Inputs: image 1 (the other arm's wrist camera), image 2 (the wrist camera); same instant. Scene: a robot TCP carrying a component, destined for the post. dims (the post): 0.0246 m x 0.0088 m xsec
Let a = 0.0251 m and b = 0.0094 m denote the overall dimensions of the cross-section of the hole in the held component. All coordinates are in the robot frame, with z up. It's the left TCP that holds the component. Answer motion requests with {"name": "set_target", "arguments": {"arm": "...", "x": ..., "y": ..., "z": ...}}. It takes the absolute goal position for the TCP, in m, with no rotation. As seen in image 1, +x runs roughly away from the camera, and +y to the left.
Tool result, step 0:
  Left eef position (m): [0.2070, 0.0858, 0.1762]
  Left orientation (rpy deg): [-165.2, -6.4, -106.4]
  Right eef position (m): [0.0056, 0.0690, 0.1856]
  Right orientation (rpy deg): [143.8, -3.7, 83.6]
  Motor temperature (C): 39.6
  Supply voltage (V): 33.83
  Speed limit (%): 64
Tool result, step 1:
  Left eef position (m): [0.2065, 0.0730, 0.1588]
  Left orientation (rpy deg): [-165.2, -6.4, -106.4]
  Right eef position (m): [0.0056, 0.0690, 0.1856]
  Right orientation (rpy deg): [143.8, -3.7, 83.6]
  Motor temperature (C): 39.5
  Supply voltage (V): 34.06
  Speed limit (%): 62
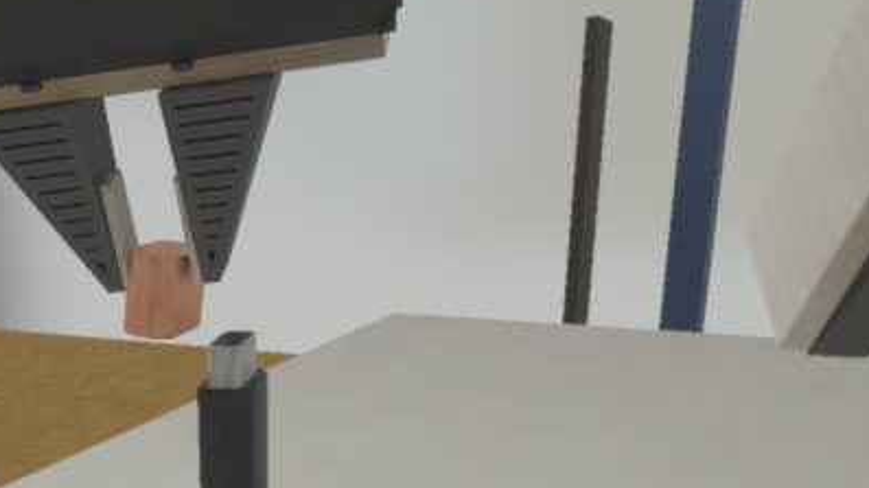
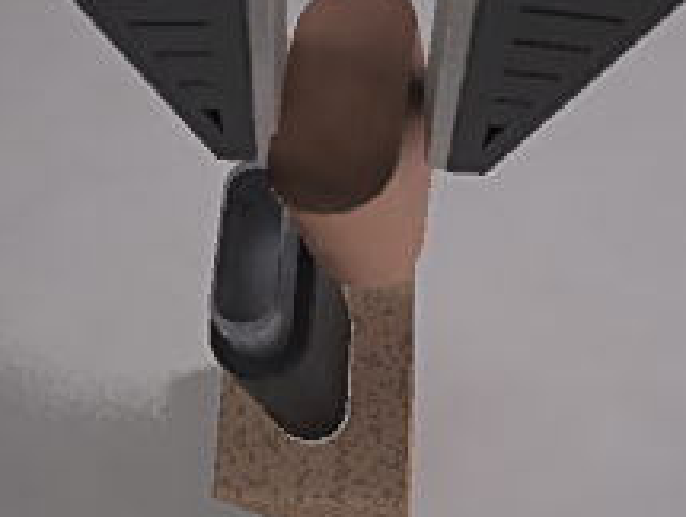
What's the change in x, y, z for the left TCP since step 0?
[-0.0005, -0.0128, -0.0174]

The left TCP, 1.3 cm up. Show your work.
Now at [0.2065, 0.0730, 0.1588]
Move by [0.0000, 0.0000, 0.0130]
x: 0.2065 + 0.0000 = 0.2065
y: 0.0730 + 0.0000 = 0.0730
z: 0.1588 + 0.0130 = 0.1718
So: {"name": "set_target", "arguments": {"arm": "left", "x": 0.2065, "y": 0.0730, "z": 0.1718}}

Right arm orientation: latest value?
[143.8, -3.7, 83.6]
